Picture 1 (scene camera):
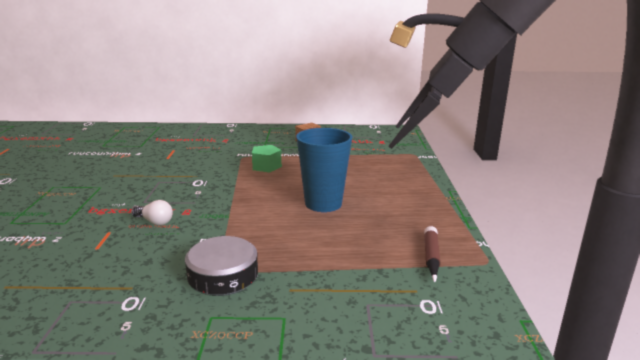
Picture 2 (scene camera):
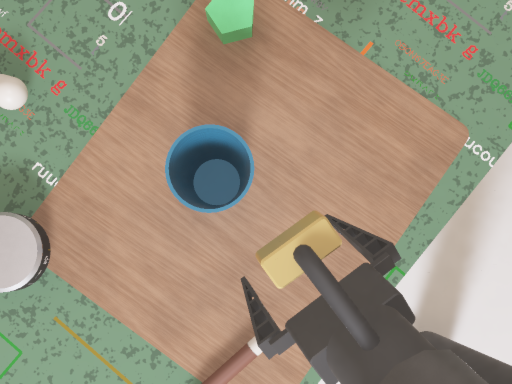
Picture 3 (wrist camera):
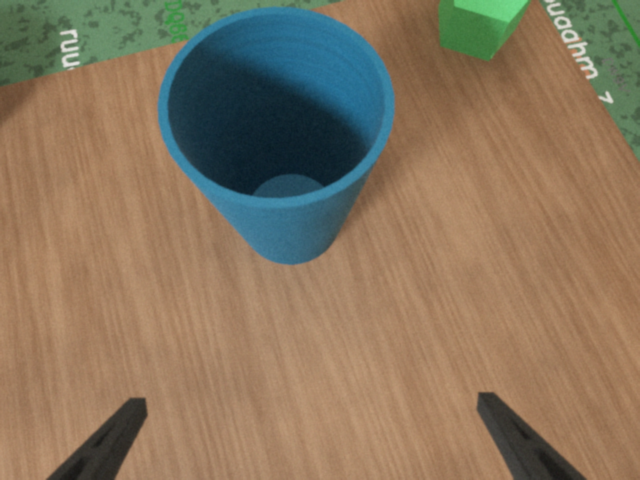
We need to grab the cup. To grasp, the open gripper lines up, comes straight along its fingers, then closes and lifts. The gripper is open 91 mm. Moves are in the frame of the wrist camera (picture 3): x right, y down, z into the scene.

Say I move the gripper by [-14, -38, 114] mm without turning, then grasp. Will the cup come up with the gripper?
No.

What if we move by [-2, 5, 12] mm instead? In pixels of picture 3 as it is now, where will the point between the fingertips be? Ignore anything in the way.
[308, 404]
